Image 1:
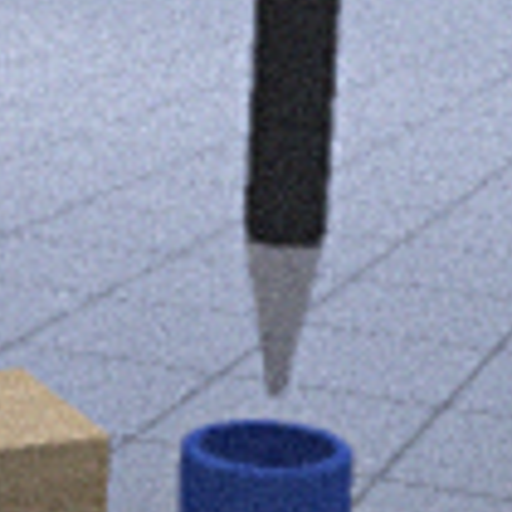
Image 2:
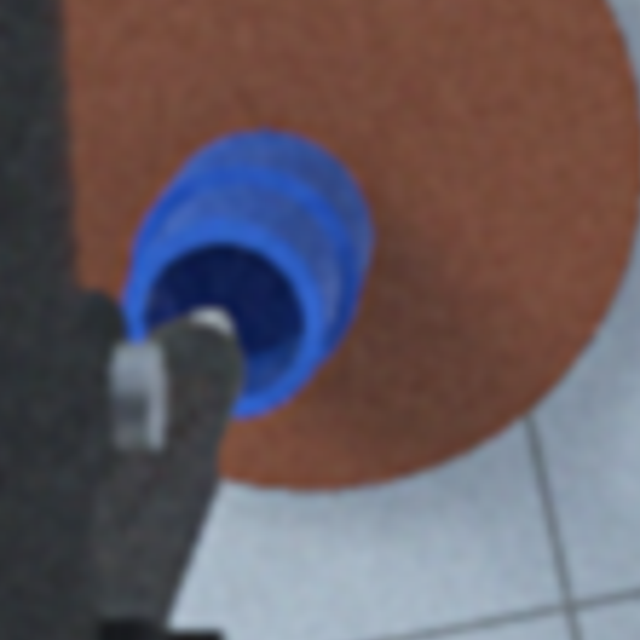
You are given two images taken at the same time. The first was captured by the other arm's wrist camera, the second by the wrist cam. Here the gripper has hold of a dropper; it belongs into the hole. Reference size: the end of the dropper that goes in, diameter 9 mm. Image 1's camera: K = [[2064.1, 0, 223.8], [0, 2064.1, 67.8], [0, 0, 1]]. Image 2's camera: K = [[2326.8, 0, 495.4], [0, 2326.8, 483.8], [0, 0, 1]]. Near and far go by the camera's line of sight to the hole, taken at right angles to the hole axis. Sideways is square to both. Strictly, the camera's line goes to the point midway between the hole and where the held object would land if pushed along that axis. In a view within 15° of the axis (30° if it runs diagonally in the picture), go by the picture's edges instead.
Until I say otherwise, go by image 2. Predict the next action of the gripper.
It's lined up and straight, so push it straight in.
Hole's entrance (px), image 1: (267, 445)
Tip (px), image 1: (275, 395)
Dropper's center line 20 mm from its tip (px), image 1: (285, 221)
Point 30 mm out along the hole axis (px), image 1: (280, 182)
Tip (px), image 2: (215, 320)
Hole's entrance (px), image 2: (223, 321)
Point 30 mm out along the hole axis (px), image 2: (181, 406)
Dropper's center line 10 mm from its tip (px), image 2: (202, 346)
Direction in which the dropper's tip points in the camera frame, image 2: [0.00, -0.30, 0.95]
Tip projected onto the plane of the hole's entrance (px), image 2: (222, 306)
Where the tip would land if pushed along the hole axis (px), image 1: (273, 441)
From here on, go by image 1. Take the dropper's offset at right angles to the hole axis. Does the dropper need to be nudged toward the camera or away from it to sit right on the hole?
Toward it
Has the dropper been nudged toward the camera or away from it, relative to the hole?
Away from it
